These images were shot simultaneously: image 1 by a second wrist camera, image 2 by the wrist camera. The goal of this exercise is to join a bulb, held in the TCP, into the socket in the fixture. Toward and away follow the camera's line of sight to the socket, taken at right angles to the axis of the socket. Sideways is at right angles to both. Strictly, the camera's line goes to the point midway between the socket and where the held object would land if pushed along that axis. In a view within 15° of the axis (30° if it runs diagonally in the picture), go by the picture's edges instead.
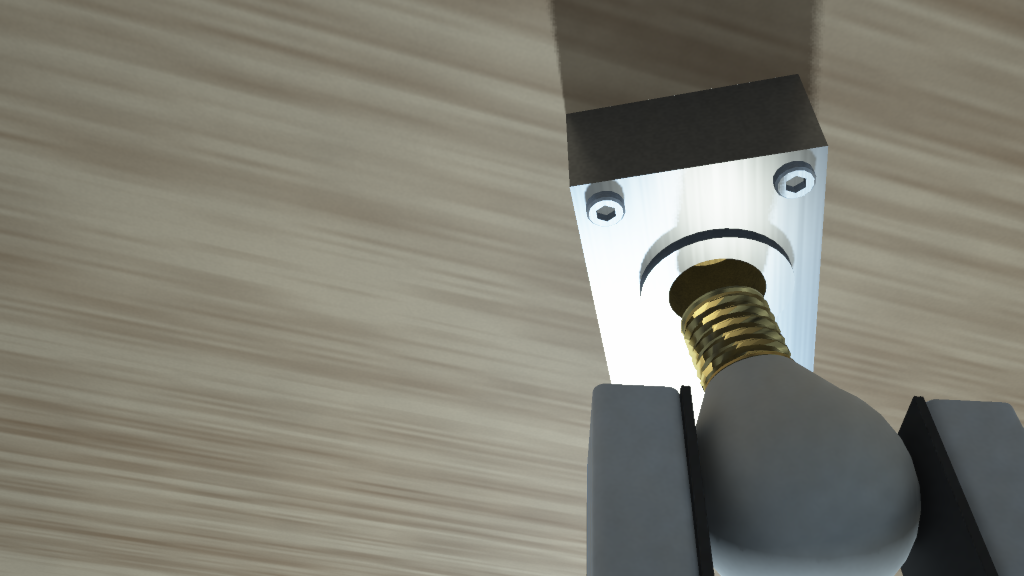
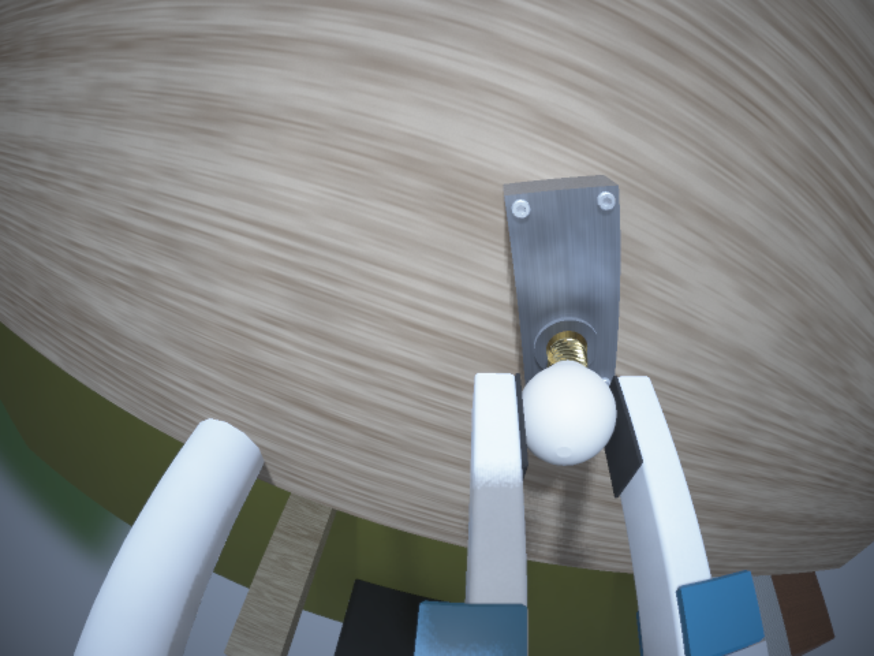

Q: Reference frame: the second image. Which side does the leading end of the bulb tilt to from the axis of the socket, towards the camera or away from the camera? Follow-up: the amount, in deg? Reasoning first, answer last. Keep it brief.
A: Leading end at (567, 353)
50 mm back along its center line: (564, 439)
If it were straight, that would be at (586, 442)
The difference has a component of 6.2 px towards the camera
At about 1.97 px/mm, that's 6.2 / 1.97 = 3.1 mm
Its tail end leans asin(3.1 / 50) = 4° that way, so its leading end points away from the camera
=> 4° away
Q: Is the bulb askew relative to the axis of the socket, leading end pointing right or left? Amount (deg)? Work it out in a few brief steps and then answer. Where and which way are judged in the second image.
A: Leading end at (567, 353)
50 mm back along its center line: (564, 439)
If it were straight, that would be at (586, 442)
The difference has a component of 20.2 px left
At about 3.03 px/mm, that's 20.2 / 3.03 = 6.7 mm
Its tail end leans asin(6.7 / 50) = 8° that way, so its leading end points right
=> 8° right
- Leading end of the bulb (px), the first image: (722, 314)
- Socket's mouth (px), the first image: (716, 293)
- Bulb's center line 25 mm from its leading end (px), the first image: (767, 423)
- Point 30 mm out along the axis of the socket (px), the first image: (745, 422)
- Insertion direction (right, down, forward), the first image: [0.01, -0.72, 0.70]
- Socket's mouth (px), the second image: (566, 348)
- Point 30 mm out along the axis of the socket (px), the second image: (577, 394)
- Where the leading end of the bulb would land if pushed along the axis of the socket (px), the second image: (566, 347)
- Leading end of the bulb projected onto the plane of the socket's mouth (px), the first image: (718, 295)
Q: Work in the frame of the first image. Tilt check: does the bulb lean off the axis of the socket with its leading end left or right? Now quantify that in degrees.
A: 8° left
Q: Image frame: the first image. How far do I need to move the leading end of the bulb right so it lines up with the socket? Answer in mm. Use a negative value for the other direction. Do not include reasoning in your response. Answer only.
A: -0.2
